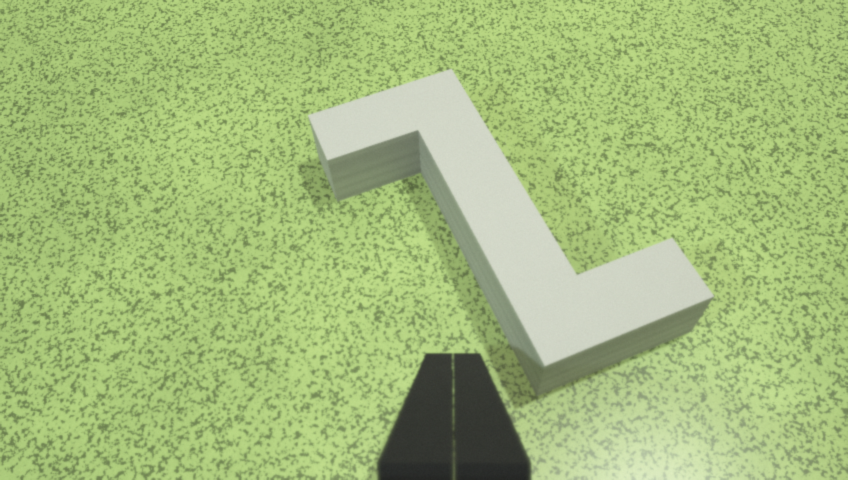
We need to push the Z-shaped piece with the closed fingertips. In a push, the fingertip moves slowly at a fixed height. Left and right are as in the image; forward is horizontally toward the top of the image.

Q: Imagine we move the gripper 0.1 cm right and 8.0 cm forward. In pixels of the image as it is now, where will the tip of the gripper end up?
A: (450, 114)

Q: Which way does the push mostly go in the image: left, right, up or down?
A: up

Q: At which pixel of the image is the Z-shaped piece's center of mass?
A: (490, 218)

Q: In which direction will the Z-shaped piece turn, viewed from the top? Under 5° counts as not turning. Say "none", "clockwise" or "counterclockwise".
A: clockwise
